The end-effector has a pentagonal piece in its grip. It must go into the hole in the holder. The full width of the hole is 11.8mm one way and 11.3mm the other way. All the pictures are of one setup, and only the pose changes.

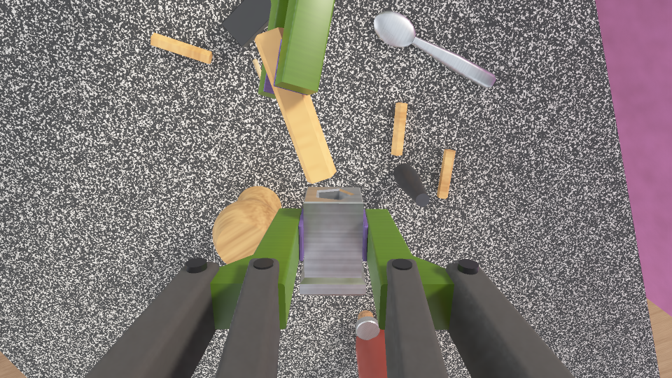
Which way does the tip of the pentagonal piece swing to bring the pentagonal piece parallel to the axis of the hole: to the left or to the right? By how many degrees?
19 deg left
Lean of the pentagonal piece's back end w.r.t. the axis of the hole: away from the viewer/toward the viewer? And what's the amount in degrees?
1 deg away
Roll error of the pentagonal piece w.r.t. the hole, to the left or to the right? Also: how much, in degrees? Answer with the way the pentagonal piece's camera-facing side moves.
19 deg right
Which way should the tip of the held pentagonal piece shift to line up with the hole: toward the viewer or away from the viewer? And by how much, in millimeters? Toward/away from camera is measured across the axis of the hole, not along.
14 mm toward

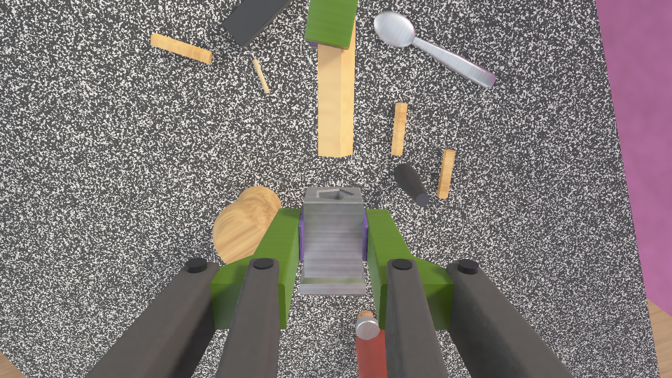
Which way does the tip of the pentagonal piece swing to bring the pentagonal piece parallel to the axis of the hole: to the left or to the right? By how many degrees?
0 deg
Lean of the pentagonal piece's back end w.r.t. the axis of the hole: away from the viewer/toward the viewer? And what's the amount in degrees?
0 deg
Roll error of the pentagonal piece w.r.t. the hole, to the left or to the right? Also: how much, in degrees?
0 deg
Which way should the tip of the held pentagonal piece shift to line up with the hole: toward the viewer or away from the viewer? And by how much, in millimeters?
0 mm

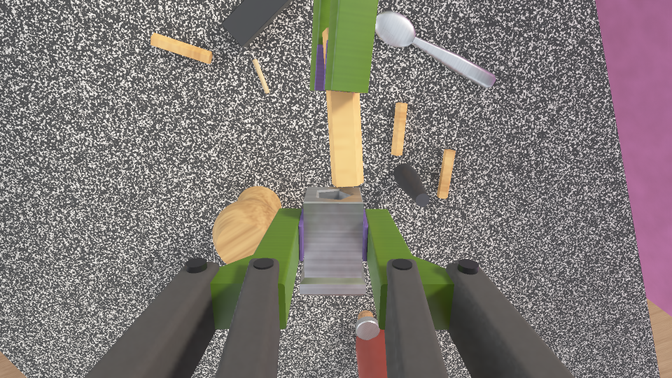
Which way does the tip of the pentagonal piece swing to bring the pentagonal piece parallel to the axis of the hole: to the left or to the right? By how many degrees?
4 deg left
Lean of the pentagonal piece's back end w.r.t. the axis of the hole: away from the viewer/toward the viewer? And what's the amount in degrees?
4 deg away
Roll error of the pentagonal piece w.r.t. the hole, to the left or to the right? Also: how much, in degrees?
13 deg right
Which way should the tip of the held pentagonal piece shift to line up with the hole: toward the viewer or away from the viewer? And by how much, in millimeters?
10 mm toward

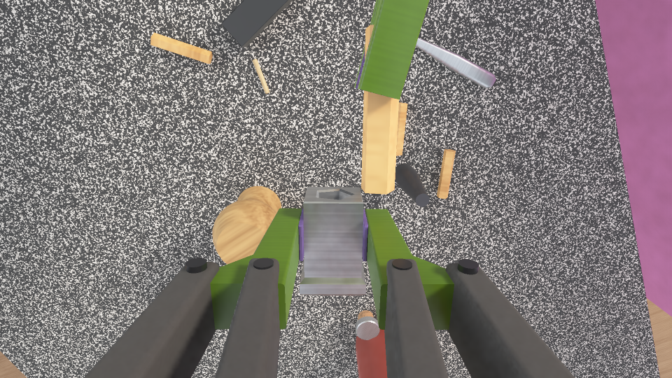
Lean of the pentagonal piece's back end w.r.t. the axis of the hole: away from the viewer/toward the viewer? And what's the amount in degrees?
2 deg away
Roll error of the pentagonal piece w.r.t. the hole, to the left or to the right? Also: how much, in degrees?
6 deg right
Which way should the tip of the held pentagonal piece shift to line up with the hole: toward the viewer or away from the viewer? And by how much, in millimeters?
5 mm toward

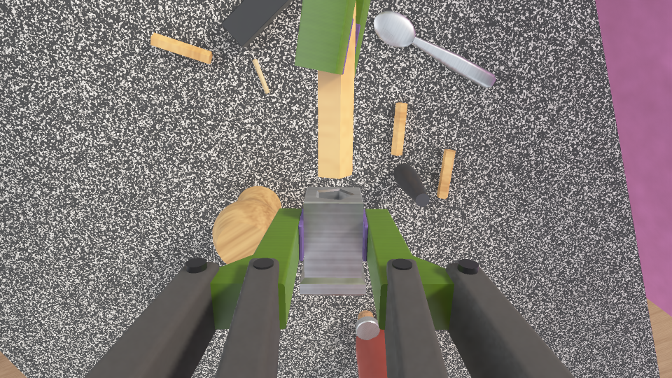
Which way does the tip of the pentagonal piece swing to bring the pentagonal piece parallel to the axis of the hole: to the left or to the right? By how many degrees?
0 deg
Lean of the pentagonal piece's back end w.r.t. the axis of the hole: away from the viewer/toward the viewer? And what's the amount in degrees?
0 deg
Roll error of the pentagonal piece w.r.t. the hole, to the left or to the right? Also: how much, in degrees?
0 deg
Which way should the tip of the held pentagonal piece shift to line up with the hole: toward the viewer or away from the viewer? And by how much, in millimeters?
0 mm

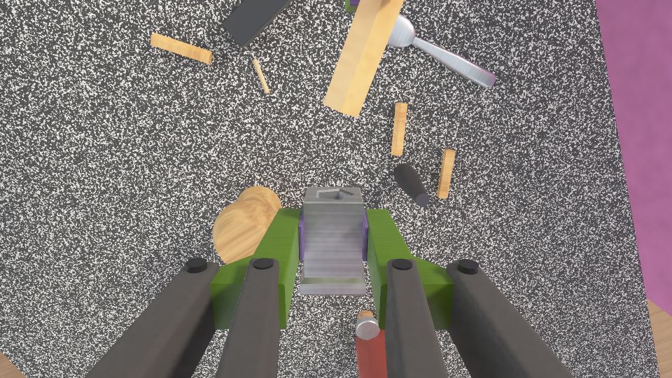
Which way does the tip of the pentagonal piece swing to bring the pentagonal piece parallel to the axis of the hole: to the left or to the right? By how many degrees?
20 deg right
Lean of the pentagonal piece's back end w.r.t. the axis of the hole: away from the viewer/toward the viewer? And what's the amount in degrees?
2 deg toward
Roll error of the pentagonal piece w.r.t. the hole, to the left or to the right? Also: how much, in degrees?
20 deg left
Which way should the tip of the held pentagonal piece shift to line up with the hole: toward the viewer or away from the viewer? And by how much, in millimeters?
0 mm
